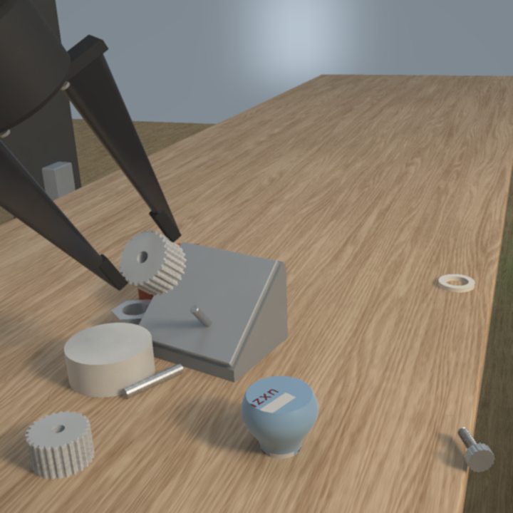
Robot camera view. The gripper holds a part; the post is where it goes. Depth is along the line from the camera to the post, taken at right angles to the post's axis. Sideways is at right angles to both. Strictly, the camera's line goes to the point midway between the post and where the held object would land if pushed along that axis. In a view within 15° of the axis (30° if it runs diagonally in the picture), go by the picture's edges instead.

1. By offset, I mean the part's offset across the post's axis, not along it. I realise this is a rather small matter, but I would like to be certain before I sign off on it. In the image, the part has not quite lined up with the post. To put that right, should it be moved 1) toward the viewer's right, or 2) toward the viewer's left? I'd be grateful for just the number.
2
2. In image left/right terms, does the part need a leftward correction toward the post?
Yes
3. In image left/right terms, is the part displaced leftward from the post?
No
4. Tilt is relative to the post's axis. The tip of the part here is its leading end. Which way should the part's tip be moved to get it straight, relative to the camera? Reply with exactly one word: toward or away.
toward
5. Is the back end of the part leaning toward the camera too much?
Yes
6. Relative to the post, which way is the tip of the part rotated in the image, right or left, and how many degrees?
Right, 10.9 degrees
